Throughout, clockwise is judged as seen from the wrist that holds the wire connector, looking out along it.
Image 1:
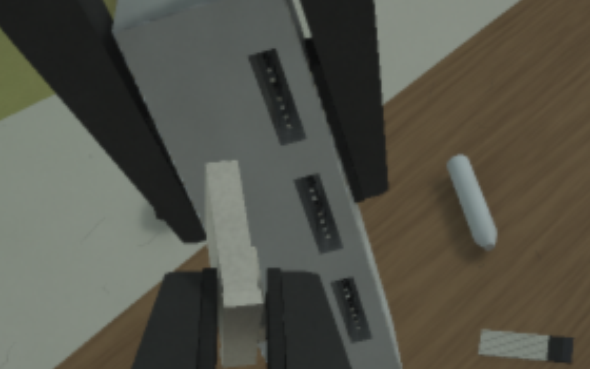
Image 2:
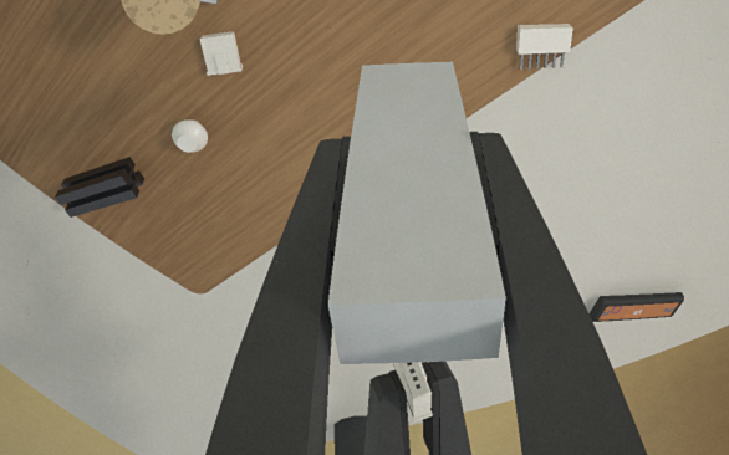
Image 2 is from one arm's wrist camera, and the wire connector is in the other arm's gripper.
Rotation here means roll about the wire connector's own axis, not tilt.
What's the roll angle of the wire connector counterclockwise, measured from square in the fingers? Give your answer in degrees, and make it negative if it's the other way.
-2
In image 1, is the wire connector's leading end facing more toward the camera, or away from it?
away
